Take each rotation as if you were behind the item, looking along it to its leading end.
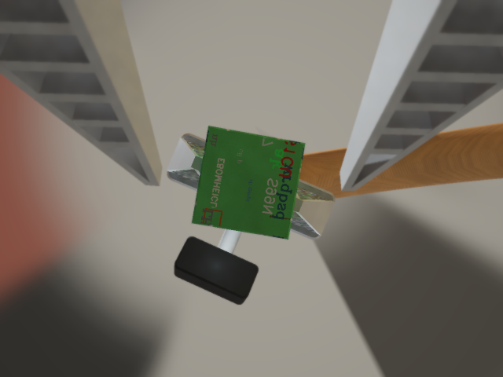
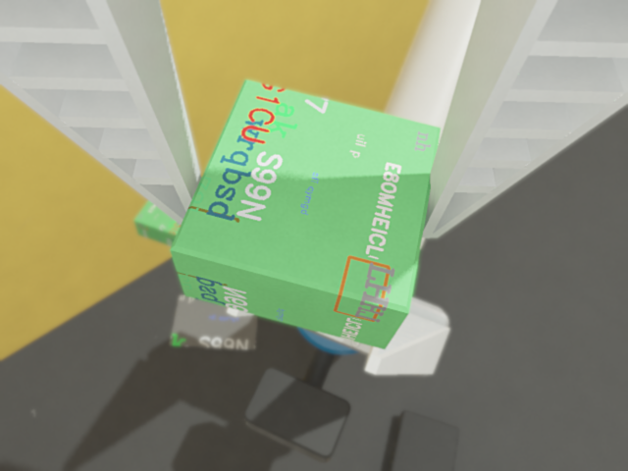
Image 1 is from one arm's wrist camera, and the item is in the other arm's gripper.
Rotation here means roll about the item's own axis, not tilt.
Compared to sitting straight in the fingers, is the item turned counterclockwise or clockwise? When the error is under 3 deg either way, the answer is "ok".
Clockwise

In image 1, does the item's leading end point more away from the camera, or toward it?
Toward

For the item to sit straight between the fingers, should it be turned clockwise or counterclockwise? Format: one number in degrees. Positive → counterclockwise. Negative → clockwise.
13
